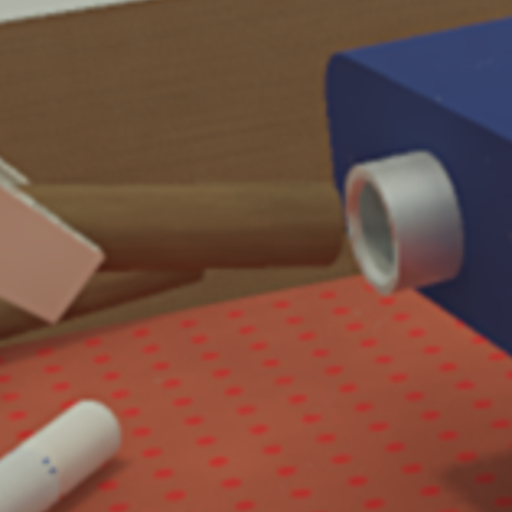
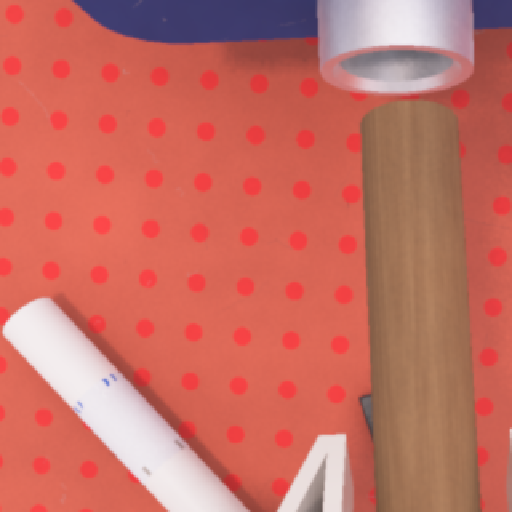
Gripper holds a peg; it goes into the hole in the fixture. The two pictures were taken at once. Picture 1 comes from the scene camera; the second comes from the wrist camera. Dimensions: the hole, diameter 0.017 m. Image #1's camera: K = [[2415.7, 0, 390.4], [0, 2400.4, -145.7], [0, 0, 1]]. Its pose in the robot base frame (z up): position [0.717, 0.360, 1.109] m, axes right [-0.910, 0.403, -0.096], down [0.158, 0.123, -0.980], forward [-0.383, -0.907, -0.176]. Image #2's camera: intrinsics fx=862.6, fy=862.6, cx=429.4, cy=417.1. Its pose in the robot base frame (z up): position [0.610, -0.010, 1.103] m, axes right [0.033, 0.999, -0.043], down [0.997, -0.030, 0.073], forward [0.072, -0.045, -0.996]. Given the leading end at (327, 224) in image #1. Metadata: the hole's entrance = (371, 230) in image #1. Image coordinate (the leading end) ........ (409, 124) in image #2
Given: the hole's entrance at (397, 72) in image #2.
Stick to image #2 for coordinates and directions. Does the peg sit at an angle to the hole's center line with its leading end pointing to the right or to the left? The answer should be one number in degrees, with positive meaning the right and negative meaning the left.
-0.8

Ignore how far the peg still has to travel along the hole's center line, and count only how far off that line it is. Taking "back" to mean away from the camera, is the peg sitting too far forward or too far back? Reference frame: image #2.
too far forward

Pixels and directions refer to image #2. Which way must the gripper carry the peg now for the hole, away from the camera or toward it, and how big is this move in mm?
Away from the camera, 3.6 mm.

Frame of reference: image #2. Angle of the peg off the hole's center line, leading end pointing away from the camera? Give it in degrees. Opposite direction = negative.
12.5

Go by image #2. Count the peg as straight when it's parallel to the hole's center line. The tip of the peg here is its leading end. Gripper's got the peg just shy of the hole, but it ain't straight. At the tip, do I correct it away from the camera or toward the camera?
Toward
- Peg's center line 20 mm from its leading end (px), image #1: (220, 226)
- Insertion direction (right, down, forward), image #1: [0.91, -0.16, 0.38]
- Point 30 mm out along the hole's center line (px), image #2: (404, 272)
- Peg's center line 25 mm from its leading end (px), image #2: (417, 288)
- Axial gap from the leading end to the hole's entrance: 8.8 mm
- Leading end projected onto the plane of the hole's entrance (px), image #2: (407, 64)
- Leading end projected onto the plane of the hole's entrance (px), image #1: (373, 213)

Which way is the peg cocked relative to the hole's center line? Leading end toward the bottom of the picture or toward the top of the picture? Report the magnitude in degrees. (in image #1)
11.1° down

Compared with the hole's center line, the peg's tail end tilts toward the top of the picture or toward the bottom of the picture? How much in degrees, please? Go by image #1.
11.1° up
